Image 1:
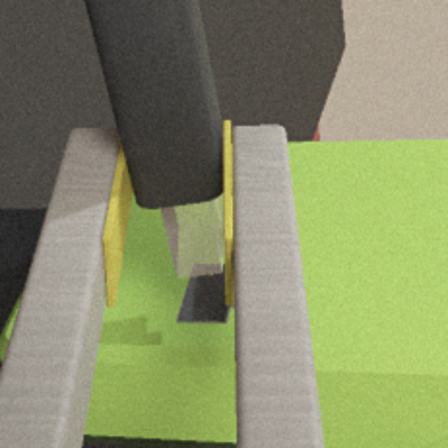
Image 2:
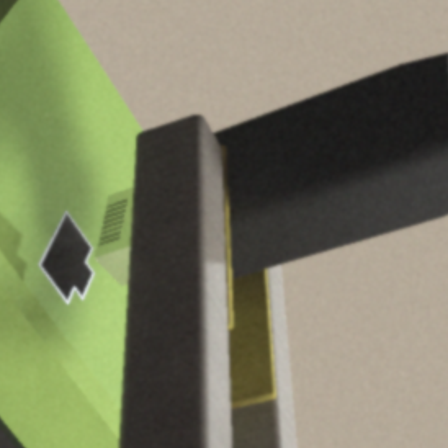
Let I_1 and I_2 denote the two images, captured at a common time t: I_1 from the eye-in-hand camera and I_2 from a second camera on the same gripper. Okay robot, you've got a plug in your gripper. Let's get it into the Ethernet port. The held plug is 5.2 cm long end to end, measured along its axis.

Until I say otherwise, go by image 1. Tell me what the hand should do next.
Twist the plug 12° clockwise, as seen from its back end. Then guide it straight in.
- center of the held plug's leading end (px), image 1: (200, 250)
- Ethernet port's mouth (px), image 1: (209, 292)
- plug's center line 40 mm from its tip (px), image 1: (147, 11)
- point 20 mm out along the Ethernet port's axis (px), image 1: (186, 186)
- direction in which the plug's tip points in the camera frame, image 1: [0.17, 0.86, 0.48]
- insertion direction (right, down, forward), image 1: [0.17, 0.86, 0.48]
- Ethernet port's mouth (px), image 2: (66, 256)
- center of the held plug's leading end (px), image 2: (113, 240)
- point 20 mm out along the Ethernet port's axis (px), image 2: (183, 217)
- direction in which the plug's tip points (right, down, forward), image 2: [-0.84, 0.31, 0.45]
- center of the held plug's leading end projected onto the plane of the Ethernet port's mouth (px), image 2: (66, 256)
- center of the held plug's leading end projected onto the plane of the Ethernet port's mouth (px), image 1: (209, 292)
